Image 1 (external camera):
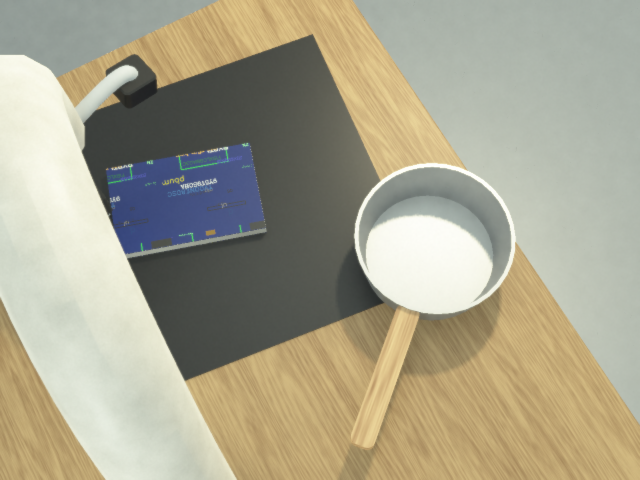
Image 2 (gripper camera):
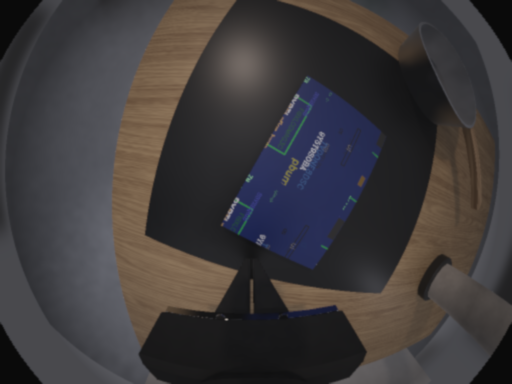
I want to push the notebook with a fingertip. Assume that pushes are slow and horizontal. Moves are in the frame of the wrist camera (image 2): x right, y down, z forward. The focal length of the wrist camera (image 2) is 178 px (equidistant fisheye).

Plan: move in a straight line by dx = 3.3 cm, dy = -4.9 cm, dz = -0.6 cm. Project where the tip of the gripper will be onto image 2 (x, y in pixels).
[289, 211]

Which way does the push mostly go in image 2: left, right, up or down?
up

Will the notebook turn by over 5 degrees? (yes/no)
no
